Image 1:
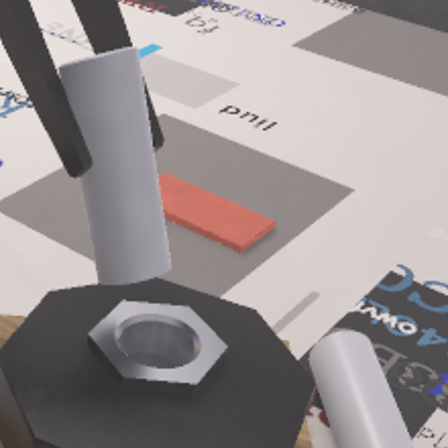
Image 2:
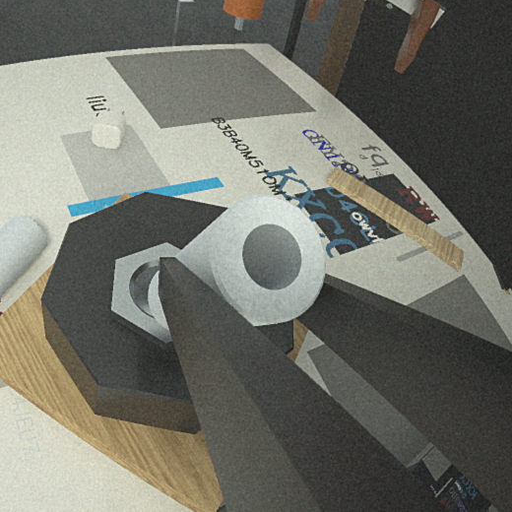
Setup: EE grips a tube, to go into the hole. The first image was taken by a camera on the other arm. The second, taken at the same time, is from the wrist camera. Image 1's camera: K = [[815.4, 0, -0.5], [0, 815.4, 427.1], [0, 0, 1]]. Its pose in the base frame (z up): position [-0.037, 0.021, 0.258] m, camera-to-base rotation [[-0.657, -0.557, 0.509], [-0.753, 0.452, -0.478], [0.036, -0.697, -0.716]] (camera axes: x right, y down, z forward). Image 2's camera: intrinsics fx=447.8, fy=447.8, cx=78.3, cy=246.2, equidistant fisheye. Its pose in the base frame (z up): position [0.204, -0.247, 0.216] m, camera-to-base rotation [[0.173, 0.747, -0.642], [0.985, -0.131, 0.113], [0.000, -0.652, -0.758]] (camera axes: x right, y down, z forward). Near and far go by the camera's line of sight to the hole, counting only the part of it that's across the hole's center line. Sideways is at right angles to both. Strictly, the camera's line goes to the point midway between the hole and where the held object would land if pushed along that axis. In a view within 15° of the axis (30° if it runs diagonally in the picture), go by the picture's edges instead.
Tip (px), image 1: [134, 274]
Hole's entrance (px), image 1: [157, 340]
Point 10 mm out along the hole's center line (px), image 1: [162, 319]
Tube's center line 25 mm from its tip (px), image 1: [123, 208]
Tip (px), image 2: [184, 296]
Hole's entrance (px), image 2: [166, 288]
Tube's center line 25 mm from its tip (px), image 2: [203, 288]
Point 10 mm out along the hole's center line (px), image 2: [170, 274]
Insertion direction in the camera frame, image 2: [0.00, 0.65, 0.76]
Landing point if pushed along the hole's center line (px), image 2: [175, 323]
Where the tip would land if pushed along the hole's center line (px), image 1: [126, 315]
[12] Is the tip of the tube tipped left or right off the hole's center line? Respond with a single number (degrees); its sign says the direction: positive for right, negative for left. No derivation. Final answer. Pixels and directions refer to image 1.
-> 20
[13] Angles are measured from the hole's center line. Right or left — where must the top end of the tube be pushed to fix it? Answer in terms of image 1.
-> It must be pushed to the right.
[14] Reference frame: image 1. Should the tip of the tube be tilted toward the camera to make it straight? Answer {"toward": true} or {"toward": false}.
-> {"toward": false}
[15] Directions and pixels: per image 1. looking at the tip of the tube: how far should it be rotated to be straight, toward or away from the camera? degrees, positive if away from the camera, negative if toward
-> +20°
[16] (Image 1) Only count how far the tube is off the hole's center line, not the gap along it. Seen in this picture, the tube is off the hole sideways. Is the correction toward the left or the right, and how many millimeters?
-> Toward the right, 13.7 mm
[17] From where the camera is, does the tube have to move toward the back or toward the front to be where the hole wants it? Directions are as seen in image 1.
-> front
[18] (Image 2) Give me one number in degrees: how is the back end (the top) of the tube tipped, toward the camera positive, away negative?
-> +26°
